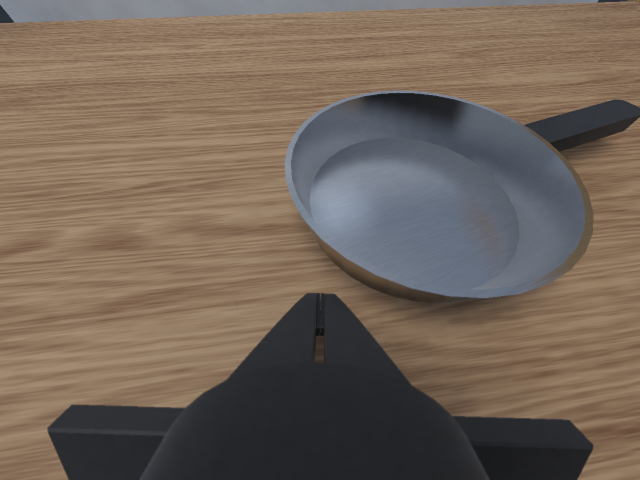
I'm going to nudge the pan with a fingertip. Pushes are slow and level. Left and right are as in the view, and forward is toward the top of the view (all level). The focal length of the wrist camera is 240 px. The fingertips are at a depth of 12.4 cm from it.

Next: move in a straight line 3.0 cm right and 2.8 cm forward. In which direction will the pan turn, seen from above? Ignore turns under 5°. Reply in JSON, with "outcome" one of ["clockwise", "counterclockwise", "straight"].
{"outcome": "straight"}

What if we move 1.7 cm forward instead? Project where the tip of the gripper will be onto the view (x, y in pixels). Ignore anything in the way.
(320, 266)

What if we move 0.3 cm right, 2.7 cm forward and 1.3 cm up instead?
(325, 239)

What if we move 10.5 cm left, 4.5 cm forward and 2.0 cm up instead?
(128, 204)
